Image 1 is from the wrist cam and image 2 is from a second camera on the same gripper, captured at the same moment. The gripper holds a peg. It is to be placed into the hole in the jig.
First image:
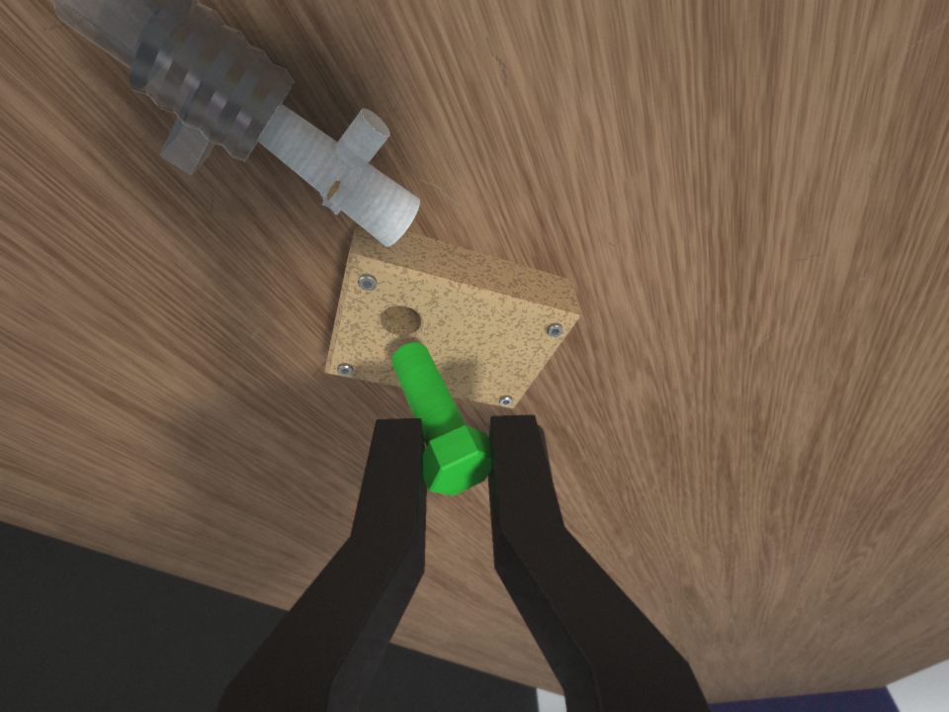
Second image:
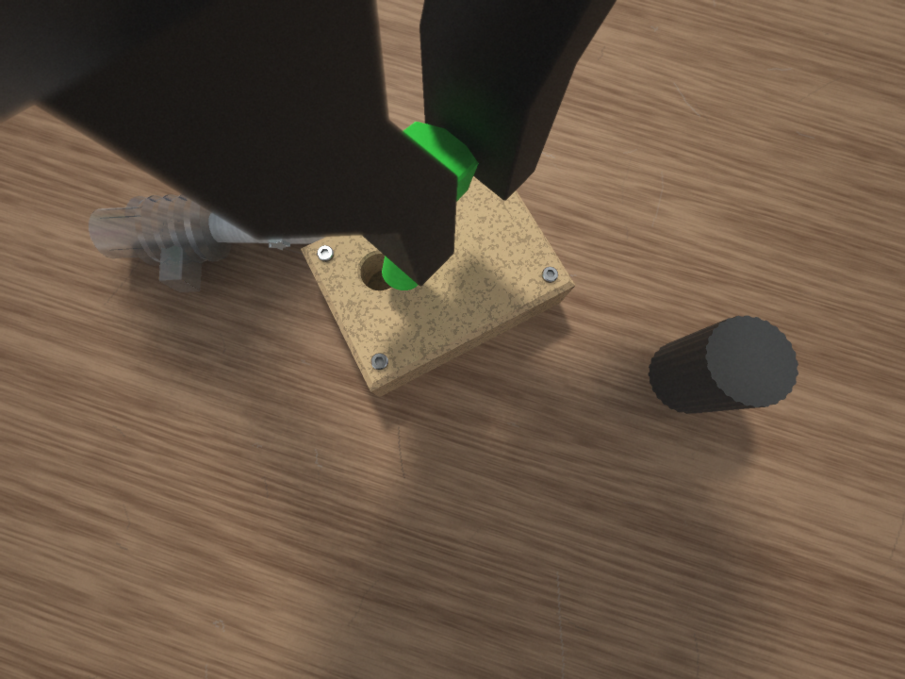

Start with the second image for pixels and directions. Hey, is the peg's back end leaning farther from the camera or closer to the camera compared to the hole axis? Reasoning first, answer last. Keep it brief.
Tip at (401, 275)
30 mm back along its center line: (426, 183)
If it were straight, that would be at (386, 215)
The difference has a component of 25.5 px farther from the camera
At about 4.79 px/mm, that's 25.5 / 4.79 = 5.3 mm
Its back end leans asin(5.3 / 30) = 10° that way, so its tip points closer to the camera
Answer: Farther

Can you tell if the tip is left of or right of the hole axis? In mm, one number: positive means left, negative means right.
-5.0

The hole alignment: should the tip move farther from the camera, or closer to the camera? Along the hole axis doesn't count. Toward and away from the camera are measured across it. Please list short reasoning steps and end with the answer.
The second image: tip at (401, 275), hole at (379, 271)
The first image: tip at (409, 355), hole at (400, 323)
Let g be the gap along the axis, d the offset away from the second image's camera, and s the offset to the right in the second image
s ≈ 5.0 mm
In the second image it looks -2.8 mm out along the axis: 0.4 g + 0.92 d - 0.05 s = -2.8
In the first image it looks 8.3 mm out along the axis: 0.69 g - 0.68 d + 0.24 s = 8.3
Solving: g = 5.3 mm, d = -5.1 mm
Answer: Farther
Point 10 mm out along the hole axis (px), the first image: (398, 350)
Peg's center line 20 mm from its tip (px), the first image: (435, 412)
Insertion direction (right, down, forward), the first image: [-0.05, -0.73, 0.68]
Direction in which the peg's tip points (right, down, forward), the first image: [-0.41, -0.67, 0.62]
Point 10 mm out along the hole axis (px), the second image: (373, 255)
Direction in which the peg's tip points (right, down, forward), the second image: [-0.26, 0.47, 0.84]
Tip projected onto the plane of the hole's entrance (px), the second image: (403, 282)
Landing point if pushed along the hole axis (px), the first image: (410, 341)
